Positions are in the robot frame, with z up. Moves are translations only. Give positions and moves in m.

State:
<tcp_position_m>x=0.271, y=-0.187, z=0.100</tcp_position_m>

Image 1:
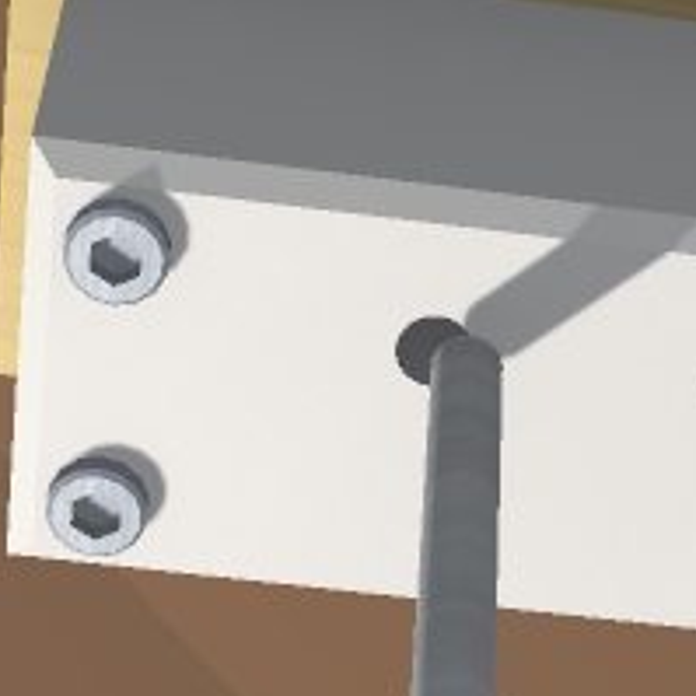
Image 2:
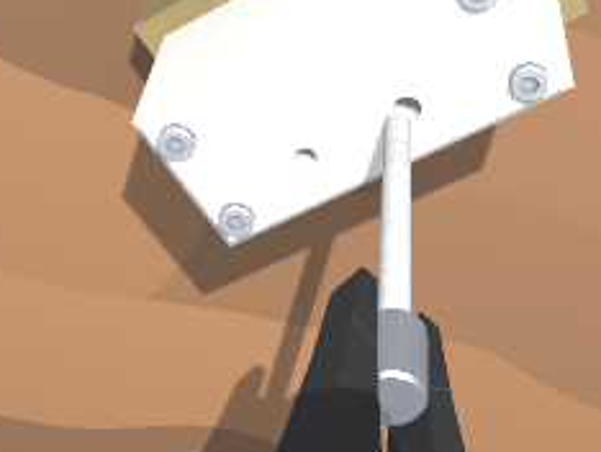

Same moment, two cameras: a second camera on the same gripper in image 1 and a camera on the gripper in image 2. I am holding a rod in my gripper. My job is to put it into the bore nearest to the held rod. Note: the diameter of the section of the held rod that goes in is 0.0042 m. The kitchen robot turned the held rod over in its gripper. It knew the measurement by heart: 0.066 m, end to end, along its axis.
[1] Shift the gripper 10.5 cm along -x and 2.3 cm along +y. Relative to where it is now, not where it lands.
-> x=-0.105, y=0.023, z=0.000
